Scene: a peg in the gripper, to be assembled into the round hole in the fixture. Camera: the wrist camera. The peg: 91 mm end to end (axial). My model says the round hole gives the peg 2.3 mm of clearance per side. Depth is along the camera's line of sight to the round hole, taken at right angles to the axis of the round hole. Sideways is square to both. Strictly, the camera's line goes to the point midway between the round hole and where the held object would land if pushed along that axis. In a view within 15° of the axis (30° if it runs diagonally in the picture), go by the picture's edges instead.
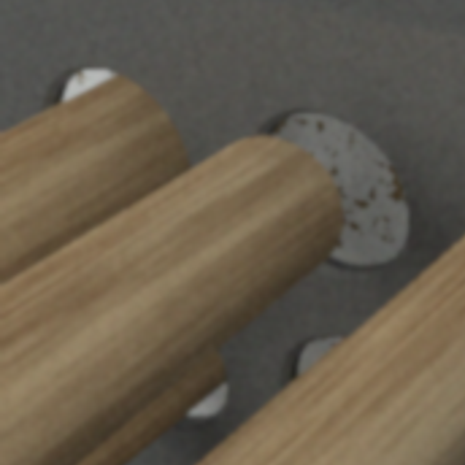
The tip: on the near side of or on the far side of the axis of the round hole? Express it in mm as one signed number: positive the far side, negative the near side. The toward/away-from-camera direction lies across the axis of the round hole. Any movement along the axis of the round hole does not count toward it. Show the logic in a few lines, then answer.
Tip at (275, 205), round hole at (327, 197)
Gap along the axis ≈ 9.5 mm
Pushed straight in, it lands at (330, 166)
Its miss has a component of 21.1 px to the near side
Scale that way ≈ 6.22 px/mm
Offset = 21.1 / 6.22 = 3.4 mm
So: -3.4
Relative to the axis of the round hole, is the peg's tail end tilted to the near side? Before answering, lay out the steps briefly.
Tip at (275, 205)
30 mm back along its center line: (92, 336)
If it were straight, that would be at (54, 360)
The difference has a component of 38.6 px to the near side
At about 6.81 px/mm, that's 38.6 / 6.81 = 5.7 mm
Its tail end leans asin(5.7 / 30) = 11° that way, so its tip points to the far side
So: yes
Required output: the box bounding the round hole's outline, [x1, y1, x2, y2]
[252, 116, 404, 274]
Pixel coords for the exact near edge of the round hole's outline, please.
(380, 159)
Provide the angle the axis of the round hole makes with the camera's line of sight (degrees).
48
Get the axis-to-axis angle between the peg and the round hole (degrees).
11
